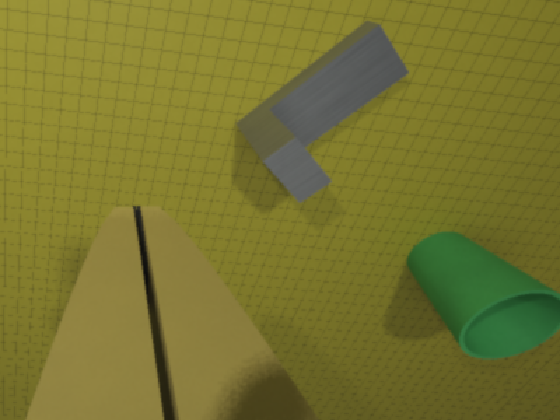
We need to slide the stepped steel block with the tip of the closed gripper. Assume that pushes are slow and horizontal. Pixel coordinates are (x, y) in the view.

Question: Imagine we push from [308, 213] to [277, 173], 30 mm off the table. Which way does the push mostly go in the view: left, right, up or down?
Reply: up

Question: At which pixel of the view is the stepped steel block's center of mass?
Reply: [304, 121]

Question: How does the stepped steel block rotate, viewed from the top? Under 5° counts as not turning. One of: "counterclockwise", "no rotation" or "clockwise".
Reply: clockwise
